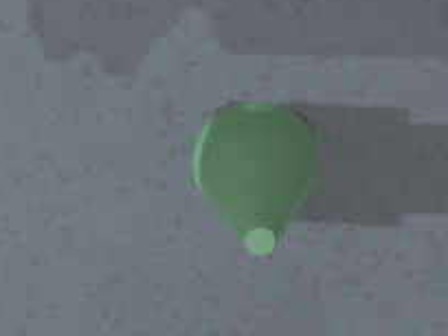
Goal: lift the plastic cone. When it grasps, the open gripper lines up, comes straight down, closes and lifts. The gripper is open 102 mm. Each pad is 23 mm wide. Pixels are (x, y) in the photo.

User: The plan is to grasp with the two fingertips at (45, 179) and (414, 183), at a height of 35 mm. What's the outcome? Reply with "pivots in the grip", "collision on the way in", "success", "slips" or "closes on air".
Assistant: success
